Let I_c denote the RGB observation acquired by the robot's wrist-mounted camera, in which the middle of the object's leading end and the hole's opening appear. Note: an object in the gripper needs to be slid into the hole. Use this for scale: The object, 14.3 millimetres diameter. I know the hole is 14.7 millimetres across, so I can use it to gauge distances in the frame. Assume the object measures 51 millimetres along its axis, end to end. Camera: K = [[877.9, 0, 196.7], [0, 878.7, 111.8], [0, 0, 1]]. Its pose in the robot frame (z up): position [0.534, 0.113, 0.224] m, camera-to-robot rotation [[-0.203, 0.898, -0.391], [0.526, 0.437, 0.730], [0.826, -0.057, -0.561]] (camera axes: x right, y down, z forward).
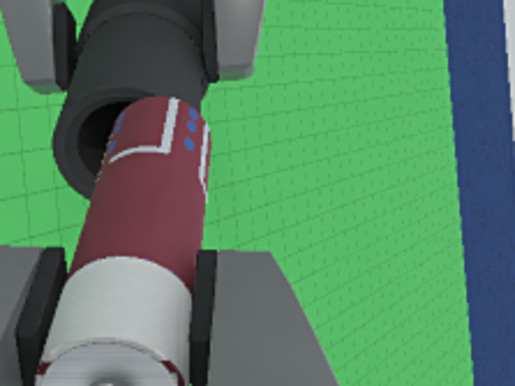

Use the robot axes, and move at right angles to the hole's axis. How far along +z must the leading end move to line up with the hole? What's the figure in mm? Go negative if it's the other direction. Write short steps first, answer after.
Move right ≈ -5.0 mm, along [-0.07, 0.63, 0.77]
Move farther from the camera ≈ 4.3 mm, along [0.64, 0.63, -0.45]
z: -5.0 × 0.77 + 4.3 × -0.45 = -5.8 mm
Answer: -5.8
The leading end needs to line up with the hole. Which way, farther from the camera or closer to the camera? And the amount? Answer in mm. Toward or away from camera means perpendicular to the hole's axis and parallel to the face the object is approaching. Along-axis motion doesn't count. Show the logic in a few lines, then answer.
Leading end at x=161, y=140, hole at x=124, y=151
Gap along the axis ≈ 2.4 mm
Pushed straight in, it lands at x=163, y=131
Its miss has a component of 25.2 px closer to the camera
Scale that way ≈ 5.91 px/mm
Offset = 25.2 / 5.91 = 4.3 mm
Answer: farther, 4.3 mm
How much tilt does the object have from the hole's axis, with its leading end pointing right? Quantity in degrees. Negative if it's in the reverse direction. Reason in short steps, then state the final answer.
Leading end at x=161, y=140
30 mm back along its center line: x=136, y=266
If it were straight, that would be at x=144, y=270
The difference has a component of 8.8 px left
At about 8.86 px/mm, that's 8.8 / 8.86 = 1.0 mm
Its tail end leans asin(1.0 / 30) = 2° that way, so its leading end points right
Answer: 2
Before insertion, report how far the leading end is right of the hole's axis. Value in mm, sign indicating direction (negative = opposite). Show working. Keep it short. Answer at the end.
Leading end at x=161, y=140, hole at x=124, y=151
Gap along the axis ≈ 2.4 mm
Pushed straight in, it lands at x=163, y=131
Its miss has a component of 34.3 px right
Scale that way ≈ 6.83 px/mm
Offset = 34.3 / 6.83 = 5.0 mm
Answer: 5.0
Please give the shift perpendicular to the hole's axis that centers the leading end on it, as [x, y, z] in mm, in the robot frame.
[3.1, -0.5, -5.8]
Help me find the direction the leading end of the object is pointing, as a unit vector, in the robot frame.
[-0.76, 0.49, -0.43]
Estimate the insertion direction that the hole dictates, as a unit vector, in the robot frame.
[-0.77, 0.46, -0.45]
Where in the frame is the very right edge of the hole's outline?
x=174, y=159
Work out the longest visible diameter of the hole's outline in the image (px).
100 px
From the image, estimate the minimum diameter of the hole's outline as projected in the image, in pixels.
85 px
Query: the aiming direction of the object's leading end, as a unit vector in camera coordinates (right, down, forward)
[0.06, -0.45, 0.89]
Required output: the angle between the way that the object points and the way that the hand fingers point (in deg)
0 deg
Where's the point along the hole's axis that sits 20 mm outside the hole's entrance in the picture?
x=108, y=230
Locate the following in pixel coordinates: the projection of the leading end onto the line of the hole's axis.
x=123, y=159
